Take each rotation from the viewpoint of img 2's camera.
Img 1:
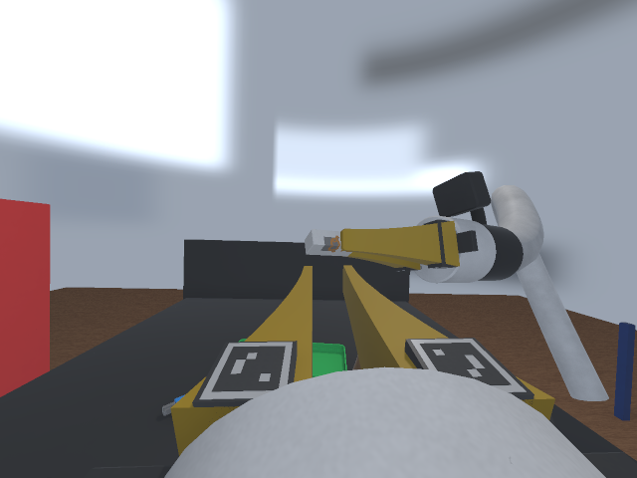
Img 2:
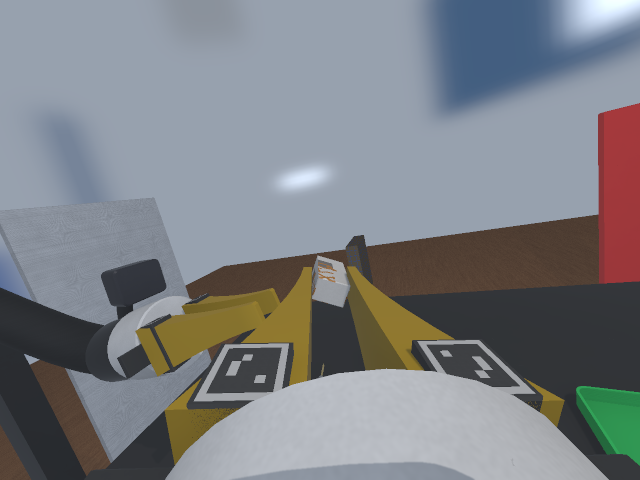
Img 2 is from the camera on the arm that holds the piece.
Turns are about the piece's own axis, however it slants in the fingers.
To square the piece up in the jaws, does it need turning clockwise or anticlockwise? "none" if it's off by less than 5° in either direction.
Anticlockwise
